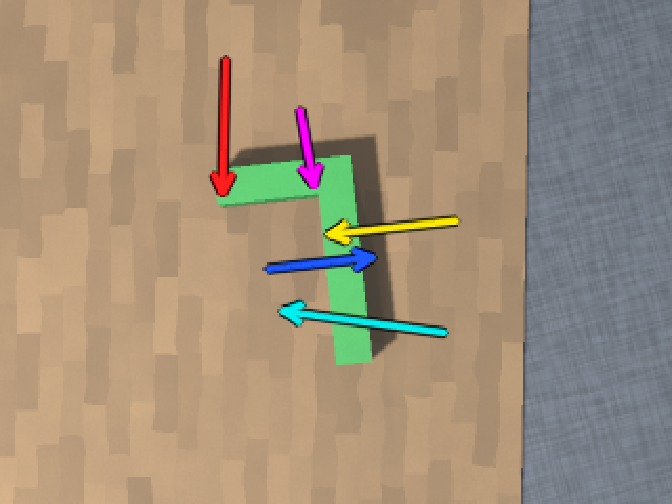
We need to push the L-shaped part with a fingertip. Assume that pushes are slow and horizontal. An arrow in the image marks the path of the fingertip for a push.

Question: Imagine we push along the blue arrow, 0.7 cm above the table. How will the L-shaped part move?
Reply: It slides, and turns counterclockwise by about 25° (seen from above).
